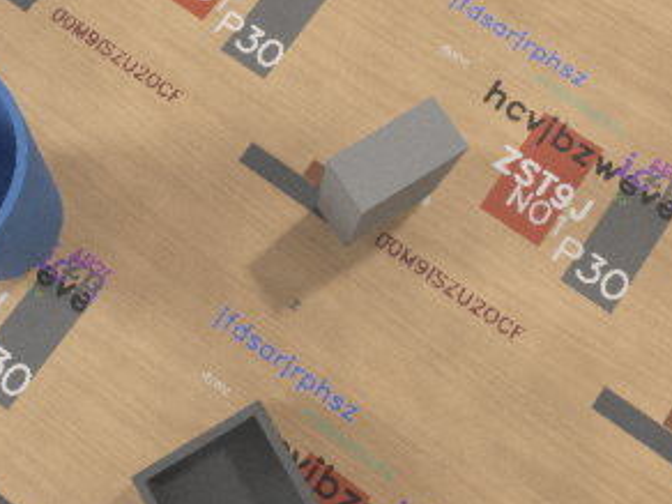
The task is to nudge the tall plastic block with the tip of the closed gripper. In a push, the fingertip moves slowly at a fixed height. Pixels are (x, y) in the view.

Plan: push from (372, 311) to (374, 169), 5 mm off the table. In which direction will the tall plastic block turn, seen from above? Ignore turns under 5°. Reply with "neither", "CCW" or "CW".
CW
